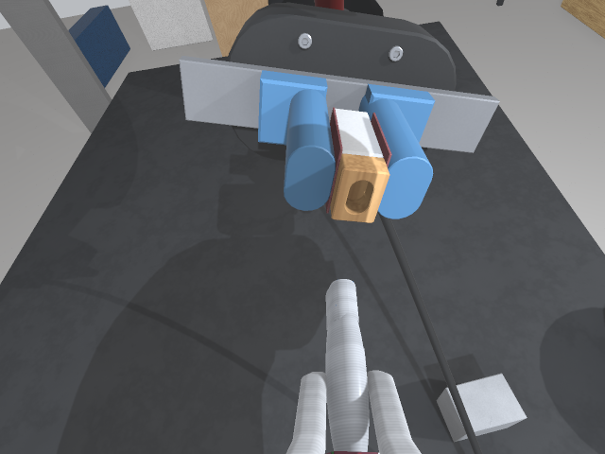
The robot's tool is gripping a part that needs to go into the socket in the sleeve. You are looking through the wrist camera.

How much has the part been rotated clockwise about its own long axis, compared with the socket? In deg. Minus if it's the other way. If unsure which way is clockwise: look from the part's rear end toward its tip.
4.3
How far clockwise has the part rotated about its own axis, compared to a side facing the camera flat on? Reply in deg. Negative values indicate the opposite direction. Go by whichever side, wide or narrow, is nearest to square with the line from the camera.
18.1
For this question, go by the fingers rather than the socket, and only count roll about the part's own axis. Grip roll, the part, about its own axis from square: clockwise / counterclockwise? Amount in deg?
Clockwise, 17.4 degrees
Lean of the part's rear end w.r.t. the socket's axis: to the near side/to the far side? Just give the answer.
Far side
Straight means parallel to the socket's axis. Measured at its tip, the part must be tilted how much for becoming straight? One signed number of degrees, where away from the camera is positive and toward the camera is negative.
+9.5°
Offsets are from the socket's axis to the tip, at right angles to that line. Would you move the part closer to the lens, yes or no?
Yes
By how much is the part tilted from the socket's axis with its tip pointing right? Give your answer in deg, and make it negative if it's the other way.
3.0
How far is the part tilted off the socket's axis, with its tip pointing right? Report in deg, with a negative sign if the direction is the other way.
3.0
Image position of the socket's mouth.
(359, 198)
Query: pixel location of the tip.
(340, 289)
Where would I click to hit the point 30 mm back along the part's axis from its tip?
(348, 427)
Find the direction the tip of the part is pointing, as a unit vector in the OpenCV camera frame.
[0.01, -0.79, 0.61]
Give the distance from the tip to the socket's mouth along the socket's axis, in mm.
21.7 mm
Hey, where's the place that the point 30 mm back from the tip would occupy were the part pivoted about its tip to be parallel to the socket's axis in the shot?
(354, 420)
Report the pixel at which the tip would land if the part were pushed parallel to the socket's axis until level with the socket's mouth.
(333, 230)
